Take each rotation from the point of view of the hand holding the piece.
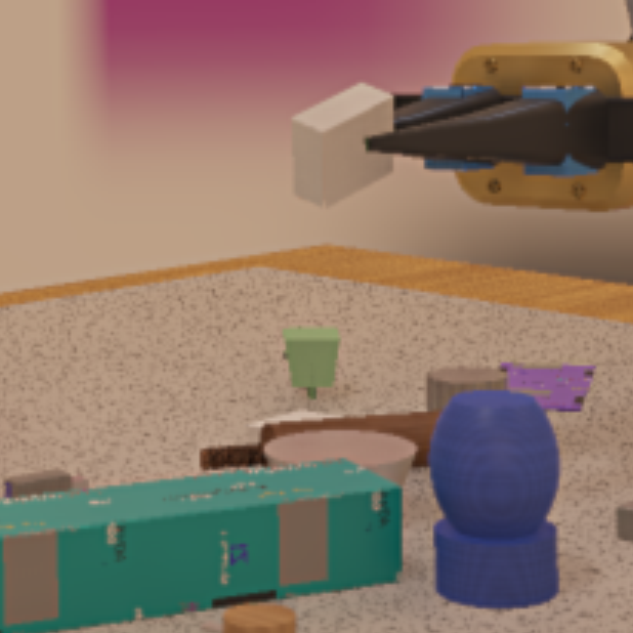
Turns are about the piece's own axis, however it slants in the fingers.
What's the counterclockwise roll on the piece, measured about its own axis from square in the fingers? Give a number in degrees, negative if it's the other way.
+17
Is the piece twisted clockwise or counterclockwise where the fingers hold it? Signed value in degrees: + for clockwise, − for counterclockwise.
-17
